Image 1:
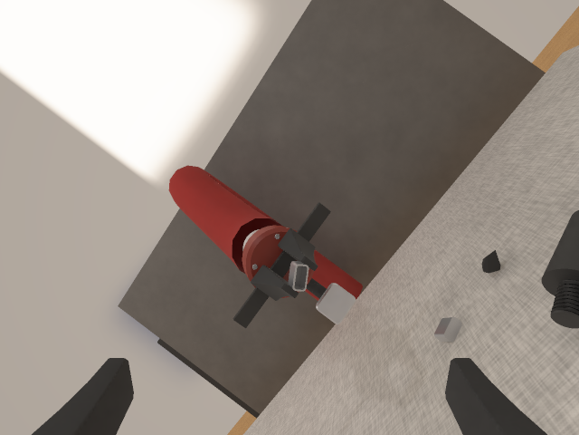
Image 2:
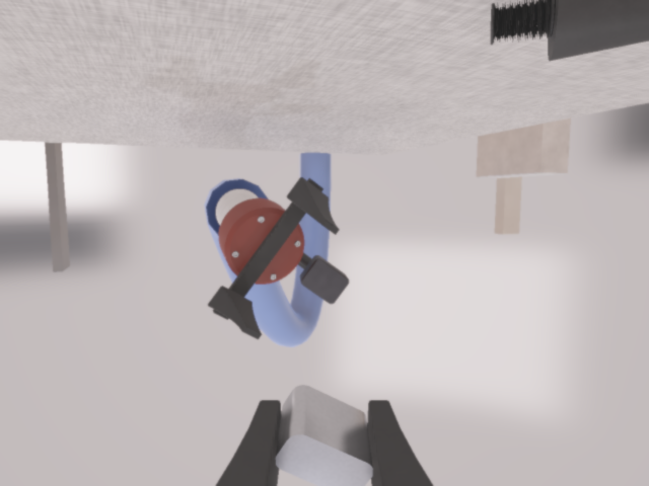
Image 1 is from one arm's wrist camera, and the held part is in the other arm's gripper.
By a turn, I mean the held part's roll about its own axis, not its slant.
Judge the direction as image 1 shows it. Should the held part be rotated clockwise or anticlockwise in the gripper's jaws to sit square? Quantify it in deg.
Clockwise, 30 degrees
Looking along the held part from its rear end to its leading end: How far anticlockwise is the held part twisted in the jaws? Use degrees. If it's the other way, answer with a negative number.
-30
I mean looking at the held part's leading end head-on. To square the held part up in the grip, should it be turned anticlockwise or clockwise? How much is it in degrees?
Clockwise, 30 degrees
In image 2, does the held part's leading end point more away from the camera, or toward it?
Away
